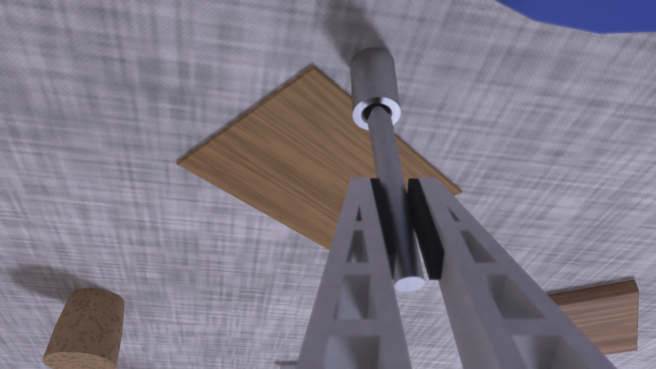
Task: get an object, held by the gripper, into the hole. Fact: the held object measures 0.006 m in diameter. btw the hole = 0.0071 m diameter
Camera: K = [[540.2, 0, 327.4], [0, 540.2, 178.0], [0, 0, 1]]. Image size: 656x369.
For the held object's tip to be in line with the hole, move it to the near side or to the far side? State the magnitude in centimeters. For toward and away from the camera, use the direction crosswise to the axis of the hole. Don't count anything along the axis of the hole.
0.27 cm to the far side
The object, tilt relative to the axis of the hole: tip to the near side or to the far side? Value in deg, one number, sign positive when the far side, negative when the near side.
2
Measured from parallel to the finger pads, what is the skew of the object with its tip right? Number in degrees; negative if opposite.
-3
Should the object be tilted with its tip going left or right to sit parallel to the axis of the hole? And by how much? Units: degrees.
4° right
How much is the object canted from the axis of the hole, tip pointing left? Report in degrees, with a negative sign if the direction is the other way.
4
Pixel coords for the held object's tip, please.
(377, 110)
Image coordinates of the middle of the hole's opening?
(376, 114)
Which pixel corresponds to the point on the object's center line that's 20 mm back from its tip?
(388, 170)
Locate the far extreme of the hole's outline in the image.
(377, 123)
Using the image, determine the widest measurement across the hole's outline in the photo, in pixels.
27
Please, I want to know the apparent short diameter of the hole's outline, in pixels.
19
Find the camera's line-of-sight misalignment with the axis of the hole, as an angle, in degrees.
46
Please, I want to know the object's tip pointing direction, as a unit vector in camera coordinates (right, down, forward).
[-0.07, -0.77, 0.64]
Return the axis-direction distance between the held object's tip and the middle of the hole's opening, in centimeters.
0.13
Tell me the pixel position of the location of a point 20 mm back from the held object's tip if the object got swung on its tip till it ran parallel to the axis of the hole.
(383, 172)
